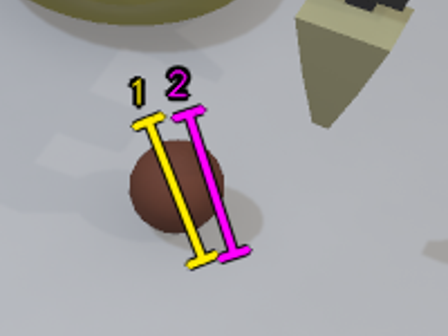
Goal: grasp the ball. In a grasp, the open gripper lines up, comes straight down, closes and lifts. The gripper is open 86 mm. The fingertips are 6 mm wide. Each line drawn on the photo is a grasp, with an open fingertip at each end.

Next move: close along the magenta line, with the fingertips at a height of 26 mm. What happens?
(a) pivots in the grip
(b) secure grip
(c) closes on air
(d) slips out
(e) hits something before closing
d
